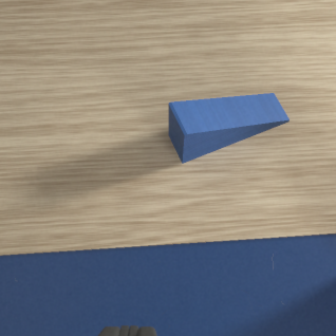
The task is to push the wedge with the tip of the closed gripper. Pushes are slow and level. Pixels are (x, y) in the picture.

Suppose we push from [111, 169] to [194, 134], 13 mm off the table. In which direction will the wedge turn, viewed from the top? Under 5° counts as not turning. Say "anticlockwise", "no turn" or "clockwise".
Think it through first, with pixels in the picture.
In the picture, it goes mostly right.
The center of mass is at [215, 124].
The push's line passes through the center of mass.
Pushing right, through the center of mass, slides it with almost no turn.
Answer: no turn
